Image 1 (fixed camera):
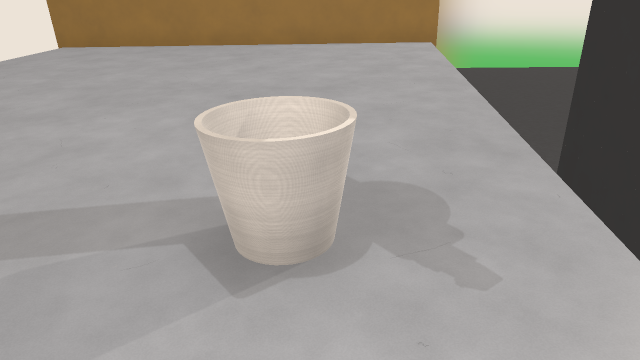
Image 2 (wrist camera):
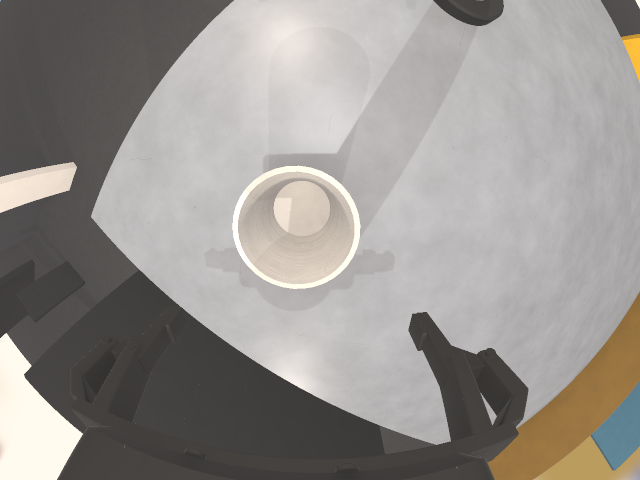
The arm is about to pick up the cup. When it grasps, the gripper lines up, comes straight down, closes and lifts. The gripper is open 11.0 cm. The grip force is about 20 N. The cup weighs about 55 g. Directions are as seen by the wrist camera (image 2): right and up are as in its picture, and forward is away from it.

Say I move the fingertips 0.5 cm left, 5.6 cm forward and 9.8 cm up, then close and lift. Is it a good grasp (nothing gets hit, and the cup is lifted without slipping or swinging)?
No

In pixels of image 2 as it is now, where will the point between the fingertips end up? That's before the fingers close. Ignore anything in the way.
(295, 153)

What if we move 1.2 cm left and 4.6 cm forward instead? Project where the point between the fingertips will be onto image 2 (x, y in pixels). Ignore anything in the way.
(281, 300)

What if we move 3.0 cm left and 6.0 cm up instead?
(228, 192)

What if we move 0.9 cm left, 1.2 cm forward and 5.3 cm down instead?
(283, 401)

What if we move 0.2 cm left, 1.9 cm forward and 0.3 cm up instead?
(294, 307)

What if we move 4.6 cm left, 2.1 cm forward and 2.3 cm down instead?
(220, 344)

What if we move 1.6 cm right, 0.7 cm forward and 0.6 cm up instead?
(328, 307)

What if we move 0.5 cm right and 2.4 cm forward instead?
(307, 310)
